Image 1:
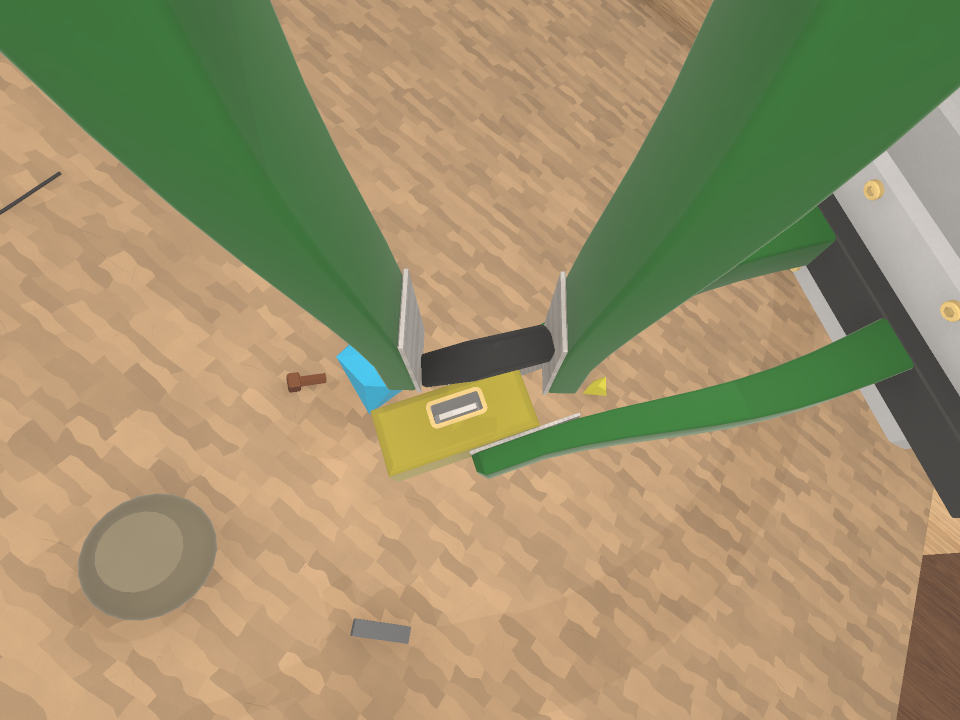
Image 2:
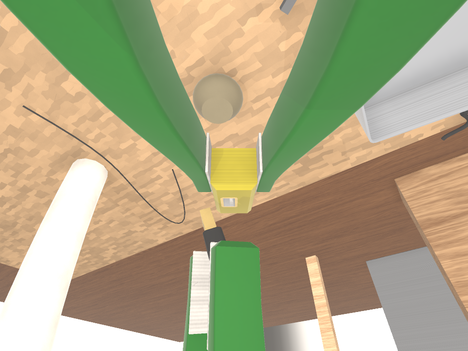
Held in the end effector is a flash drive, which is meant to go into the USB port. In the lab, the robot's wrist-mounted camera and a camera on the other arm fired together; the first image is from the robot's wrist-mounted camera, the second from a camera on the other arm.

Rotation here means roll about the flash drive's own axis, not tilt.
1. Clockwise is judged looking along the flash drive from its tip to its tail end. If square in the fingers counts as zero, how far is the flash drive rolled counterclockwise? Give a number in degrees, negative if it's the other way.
-16.1
